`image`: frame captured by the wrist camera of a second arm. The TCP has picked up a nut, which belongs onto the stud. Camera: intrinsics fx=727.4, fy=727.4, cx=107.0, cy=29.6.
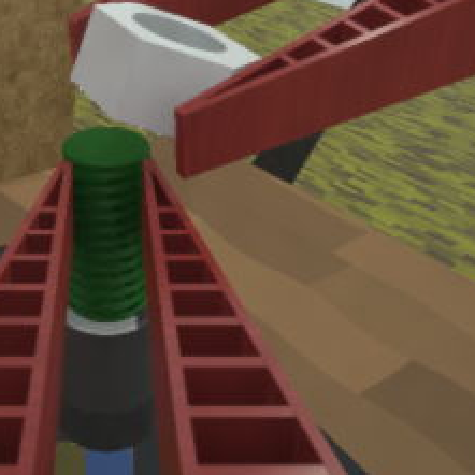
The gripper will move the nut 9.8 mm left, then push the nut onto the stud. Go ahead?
No. Tilt the nut's back end 18° left and 3° to the near side, pivoting on its leading end. Then make that move, and guide it straight on.
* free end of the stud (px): [106, 143]
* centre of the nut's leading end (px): [152, 105]
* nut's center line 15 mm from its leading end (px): [176, 40]
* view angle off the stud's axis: 65°
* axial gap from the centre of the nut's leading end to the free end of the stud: 8.9 mm
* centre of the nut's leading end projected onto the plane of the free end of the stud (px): [151, 143]
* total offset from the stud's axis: 9.8 mm
